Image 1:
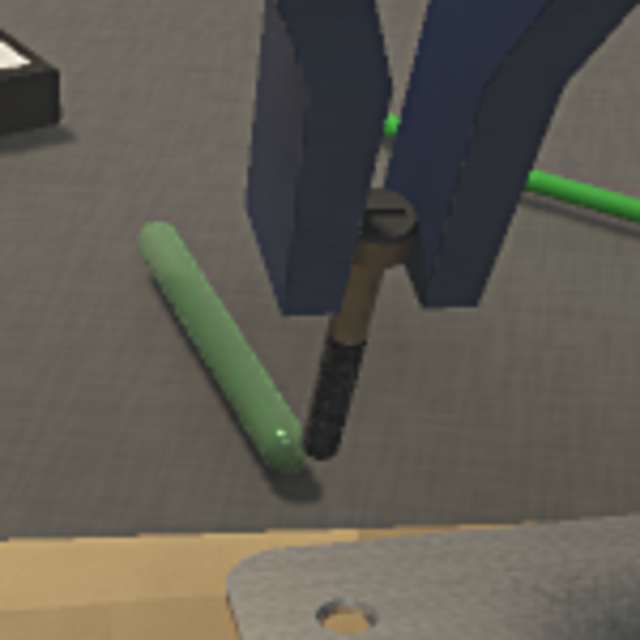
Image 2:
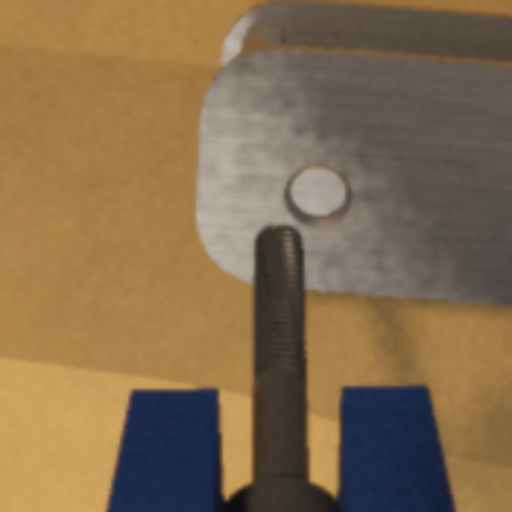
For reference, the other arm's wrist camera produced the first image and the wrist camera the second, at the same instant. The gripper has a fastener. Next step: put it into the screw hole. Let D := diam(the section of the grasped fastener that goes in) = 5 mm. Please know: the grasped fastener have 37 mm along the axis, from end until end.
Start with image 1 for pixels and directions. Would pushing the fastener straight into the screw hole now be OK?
No. Swing the fastener's back end 9 deg to the left and 16 deg further from the camera, pivoting on its tip. Move the fastener 0.0045 m to the right and 0.0034 m nearer to the camera. Then push it straight in.
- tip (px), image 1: (319, 447)
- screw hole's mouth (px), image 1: (347, 616)
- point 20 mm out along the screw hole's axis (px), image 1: (354, 481)
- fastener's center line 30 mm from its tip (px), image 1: (365, 258)
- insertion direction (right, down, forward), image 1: [0.01, 0.79, 0.62]
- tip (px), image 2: (278, 240)
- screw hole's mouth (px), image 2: (318, 196)
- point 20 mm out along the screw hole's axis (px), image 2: (312, 270)
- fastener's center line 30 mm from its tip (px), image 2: (280, 488)
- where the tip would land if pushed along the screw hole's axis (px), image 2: (290, 159)
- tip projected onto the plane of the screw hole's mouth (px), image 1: (313, 600)

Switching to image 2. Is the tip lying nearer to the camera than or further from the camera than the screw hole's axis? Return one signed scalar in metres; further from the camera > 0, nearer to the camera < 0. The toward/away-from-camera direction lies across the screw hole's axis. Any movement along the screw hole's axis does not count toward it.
-0.0043
